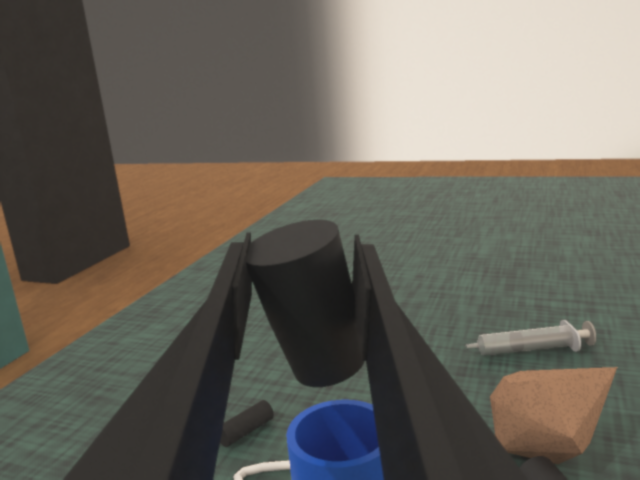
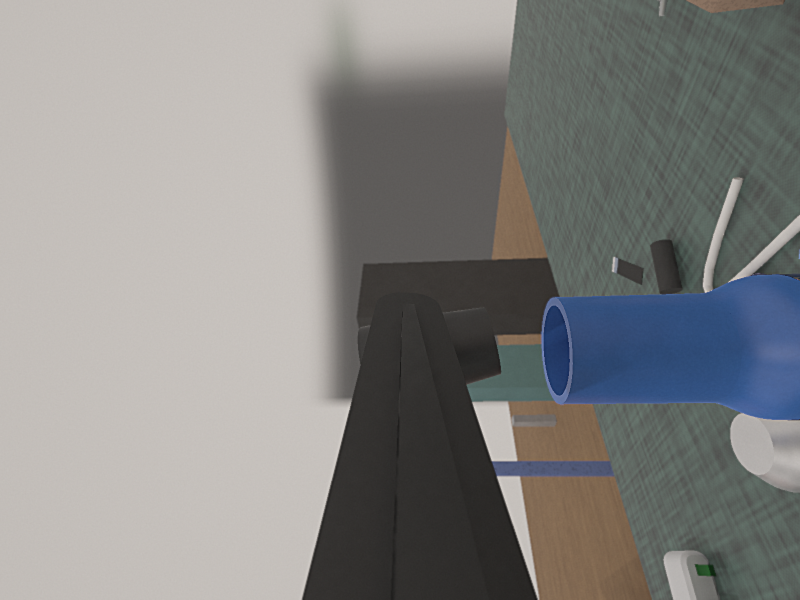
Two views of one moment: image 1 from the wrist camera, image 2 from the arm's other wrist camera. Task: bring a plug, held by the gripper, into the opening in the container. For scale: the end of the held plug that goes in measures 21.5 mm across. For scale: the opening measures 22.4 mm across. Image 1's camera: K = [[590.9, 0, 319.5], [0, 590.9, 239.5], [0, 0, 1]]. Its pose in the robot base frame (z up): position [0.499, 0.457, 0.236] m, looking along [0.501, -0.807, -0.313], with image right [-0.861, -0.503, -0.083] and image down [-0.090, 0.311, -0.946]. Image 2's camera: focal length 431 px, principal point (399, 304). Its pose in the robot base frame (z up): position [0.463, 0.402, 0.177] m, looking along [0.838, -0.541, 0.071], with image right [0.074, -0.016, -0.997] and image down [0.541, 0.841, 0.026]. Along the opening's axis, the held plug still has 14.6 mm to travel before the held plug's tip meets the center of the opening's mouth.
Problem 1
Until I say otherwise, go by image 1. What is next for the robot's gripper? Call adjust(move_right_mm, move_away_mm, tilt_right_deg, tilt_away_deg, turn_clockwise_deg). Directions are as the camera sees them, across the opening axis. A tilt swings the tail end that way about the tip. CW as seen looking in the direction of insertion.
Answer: adjust(1.2, -7.3, 11, 4, 0)
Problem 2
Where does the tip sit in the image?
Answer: (329, 363)
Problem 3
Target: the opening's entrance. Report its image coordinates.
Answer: (340, 430)
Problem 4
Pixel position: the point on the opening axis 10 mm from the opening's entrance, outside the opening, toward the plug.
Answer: (337, 395)
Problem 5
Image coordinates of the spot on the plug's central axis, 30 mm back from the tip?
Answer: (295, 257)
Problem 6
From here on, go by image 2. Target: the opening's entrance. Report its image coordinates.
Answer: (555, 350)
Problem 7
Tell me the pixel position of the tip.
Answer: (492, 340)
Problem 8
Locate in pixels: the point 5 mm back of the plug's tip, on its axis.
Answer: (473, 344)
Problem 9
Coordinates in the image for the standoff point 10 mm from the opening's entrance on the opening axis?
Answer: (514, 350)
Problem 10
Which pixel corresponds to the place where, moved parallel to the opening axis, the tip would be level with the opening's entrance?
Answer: (547, 339)
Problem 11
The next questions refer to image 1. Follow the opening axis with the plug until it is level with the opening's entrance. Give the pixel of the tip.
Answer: (334, 413)
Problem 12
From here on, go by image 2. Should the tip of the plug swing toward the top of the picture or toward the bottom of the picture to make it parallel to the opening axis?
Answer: down
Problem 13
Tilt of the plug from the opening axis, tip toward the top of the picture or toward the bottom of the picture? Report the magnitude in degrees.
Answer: up, 11.3 deg
